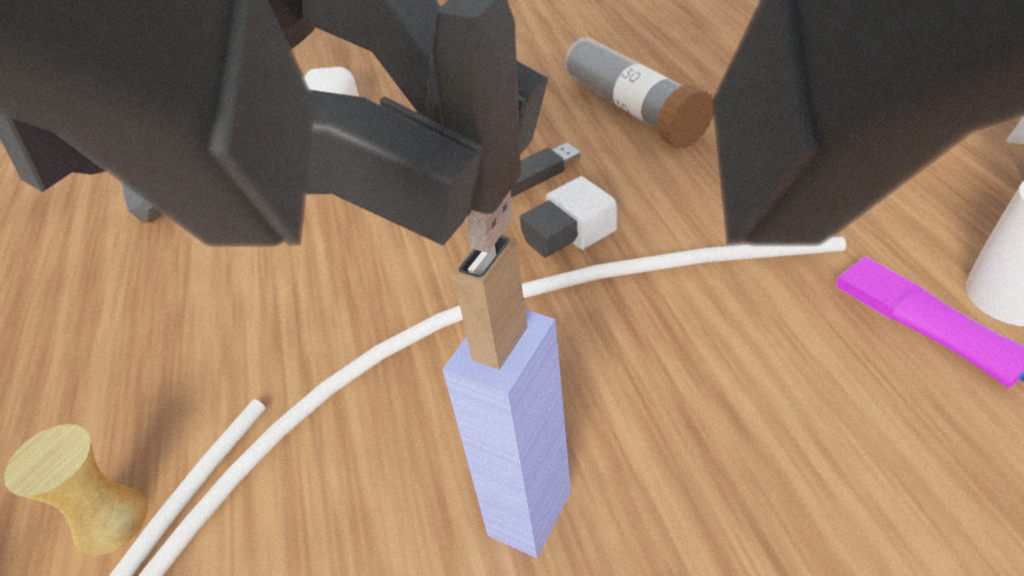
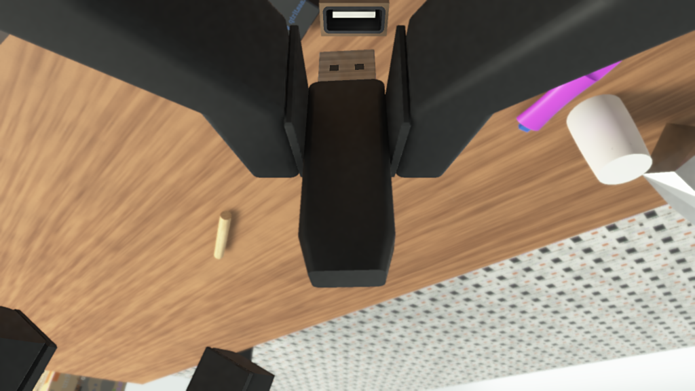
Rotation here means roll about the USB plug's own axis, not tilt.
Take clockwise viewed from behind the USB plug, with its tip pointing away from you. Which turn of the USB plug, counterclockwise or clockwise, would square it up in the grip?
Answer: clockwise

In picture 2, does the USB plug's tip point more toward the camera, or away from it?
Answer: away

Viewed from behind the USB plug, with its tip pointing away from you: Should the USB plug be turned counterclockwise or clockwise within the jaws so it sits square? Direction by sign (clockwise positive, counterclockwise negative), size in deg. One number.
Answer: 3

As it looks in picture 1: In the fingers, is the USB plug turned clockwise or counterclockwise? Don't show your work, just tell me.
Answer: counterclockwise

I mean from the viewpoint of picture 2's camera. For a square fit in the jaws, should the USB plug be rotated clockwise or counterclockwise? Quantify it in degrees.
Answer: clockwise, 3°
